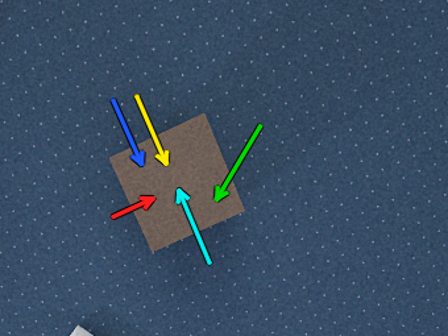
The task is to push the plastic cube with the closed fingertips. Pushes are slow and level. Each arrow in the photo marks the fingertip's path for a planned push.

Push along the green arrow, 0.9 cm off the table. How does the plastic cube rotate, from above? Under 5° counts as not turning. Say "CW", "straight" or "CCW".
CW
